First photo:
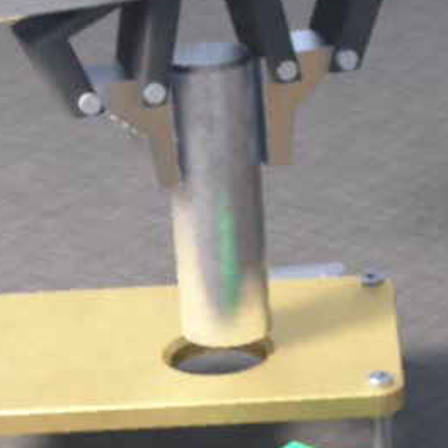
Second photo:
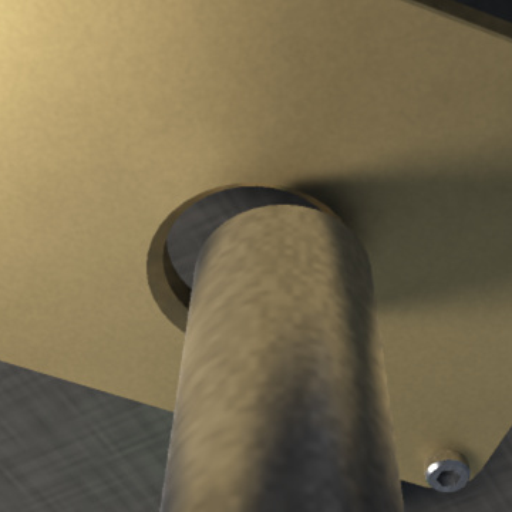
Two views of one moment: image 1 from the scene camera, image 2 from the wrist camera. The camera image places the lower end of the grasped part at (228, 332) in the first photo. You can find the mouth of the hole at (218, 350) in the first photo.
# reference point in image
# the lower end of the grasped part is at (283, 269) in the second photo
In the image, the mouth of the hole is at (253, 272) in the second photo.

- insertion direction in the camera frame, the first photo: [0.06, 0.91, 0.42]
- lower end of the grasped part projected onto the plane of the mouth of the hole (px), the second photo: (283, 254)
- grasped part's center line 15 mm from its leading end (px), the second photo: (282, 366)
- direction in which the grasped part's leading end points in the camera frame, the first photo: [0.06, 0.91, 0.42]
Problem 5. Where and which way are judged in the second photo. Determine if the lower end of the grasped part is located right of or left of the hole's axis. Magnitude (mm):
right, 4 mm
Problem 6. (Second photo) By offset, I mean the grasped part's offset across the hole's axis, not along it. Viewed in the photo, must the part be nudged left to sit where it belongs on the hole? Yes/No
Yes
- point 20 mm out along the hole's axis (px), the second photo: (246, 402)
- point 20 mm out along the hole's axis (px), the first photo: (211, 275)
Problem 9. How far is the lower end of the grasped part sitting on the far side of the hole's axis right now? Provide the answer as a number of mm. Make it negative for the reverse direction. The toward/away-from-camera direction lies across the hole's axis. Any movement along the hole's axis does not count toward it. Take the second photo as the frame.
-3
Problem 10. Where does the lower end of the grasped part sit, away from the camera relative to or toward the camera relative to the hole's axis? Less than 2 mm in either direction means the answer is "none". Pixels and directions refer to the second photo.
toward
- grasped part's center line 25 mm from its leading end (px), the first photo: (220, 238)
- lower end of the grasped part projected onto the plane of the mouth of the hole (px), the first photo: (229, 343)
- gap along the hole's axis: 3 mm
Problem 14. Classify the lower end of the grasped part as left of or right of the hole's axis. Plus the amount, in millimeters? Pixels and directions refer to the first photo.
right, 3 mm
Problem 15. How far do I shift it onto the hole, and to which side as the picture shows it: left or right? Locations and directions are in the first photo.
3 mm to the left
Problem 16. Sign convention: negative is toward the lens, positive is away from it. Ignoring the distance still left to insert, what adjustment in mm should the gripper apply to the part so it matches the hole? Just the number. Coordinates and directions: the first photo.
-4
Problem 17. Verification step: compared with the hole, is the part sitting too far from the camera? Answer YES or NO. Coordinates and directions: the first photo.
YES
